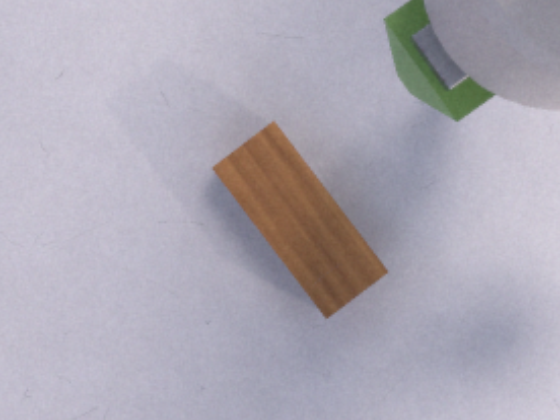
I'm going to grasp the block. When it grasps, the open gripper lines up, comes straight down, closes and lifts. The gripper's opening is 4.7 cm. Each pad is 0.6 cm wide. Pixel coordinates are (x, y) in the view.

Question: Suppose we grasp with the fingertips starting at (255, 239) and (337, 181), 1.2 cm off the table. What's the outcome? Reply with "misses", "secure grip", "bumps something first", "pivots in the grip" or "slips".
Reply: secure grip
